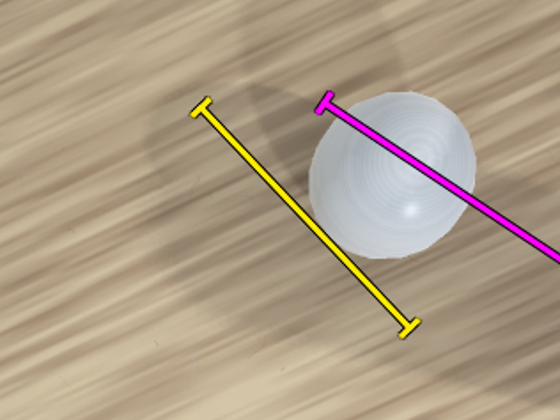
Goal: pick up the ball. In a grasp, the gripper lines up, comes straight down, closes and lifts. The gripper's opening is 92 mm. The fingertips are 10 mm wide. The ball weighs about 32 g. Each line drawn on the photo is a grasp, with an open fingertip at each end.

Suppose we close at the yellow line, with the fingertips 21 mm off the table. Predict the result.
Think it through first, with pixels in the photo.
Open fingertips: [200, 107] and [409, 328]
Way in: clear.
The fingers overlap it by 14 mm from their tips.
They only catch its edge, so the first finger pushes it aside.
Answer: A finger catches its edge, and pushes it aside.
